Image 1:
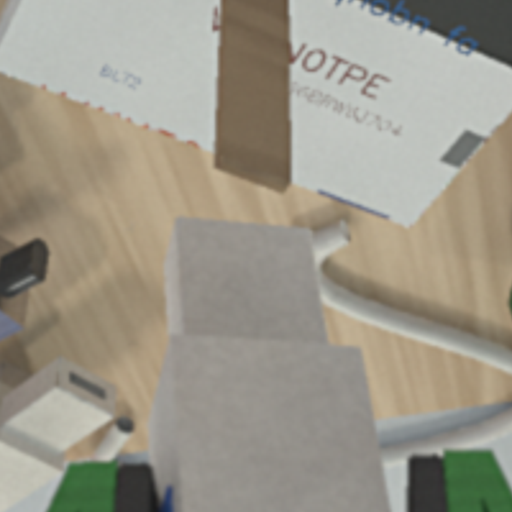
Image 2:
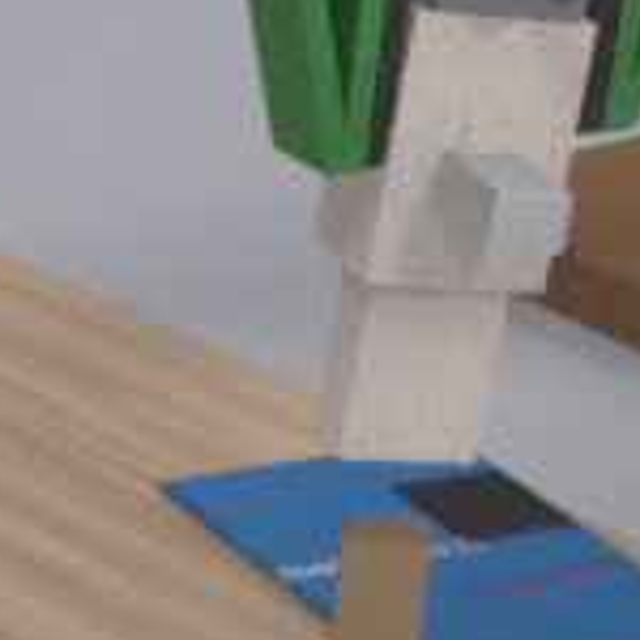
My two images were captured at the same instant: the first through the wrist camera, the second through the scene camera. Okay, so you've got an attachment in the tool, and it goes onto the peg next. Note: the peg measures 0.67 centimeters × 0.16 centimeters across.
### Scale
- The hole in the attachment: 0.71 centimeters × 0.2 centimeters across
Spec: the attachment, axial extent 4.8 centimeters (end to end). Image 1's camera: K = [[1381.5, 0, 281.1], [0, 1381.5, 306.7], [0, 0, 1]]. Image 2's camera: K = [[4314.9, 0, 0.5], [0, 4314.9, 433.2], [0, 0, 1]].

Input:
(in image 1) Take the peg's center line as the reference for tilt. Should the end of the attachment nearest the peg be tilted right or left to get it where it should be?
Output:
right

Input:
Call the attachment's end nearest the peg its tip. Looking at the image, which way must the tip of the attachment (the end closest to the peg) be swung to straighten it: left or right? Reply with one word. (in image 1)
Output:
right

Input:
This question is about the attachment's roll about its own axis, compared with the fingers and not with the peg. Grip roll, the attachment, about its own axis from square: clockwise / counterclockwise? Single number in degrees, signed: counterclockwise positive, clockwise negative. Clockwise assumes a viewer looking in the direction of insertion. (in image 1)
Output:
-16

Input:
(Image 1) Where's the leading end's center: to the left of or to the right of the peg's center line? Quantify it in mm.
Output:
1 mm left

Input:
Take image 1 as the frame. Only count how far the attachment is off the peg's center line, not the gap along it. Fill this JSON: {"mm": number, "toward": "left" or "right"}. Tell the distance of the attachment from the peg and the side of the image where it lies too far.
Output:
{"mm": 1, "toward": "left"}

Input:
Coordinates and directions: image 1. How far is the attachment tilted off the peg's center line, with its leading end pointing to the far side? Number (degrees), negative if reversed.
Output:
1

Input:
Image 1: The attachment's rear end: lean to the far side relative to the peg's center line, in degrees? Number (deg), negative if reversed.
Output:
-1

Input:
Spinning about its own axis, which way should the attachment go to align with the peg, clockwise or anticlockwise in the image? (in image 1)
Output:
It should go clockwise.

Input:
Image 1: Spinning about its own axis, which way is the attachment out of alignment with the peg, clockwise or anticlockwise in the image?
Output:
It's out anticlockwise.

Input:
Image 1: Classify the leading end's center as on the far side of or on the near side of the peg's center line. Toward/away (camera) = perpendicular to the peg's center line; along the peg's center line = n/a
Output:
Far side
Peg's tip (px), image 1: (252, 178)
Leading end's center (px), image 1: (236, 246)
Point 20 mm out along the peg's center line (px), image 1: (250, 364)
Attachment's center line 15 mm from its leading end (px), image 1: (252, 388)
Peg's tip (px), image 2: (387, 520)
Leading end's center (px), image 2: (392, 448)
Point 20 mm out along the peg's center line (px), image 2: (417, 277)
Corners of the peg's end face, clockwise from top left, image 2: (349, 515), (425, 520), (426, 524), (350, 520)
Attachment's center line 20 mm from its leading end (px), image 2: (440, 197)
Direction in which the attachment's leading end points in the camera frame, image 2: [-0.15, 0.93, 0.33]
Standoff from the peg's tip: 7 mm
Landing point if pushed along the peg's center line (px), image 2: (382, 528)
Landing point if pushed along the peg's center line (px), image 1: (237, 188)

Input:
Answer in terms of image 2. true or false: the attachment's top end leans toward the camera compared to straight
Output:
false
